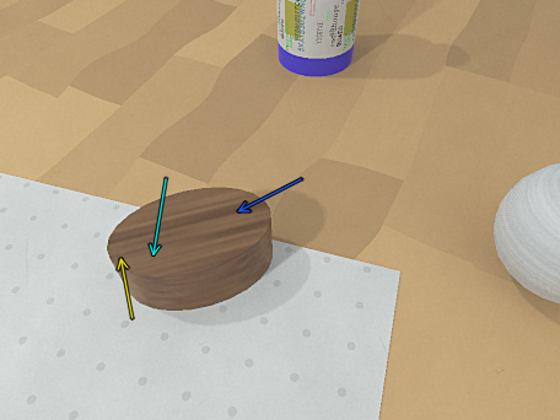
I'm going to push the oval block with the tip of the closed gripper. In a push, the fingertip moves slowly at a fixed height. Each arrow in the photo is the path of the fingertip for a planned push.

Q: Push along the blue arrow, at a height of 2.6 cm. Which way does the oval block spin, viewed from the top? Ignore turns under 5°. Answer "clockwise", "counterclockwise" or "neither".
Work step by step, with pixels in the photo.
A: The push goes from (301, 178) to (239, 211).
In the photo, it goes mostly left.
The center of mass is at (196, 247). Projected to the push's height, it's at (193, 235).
The push's line passes through the center of mass.
Pushing left, through the center of mass, slides it with almost no turn.
Answer: neither
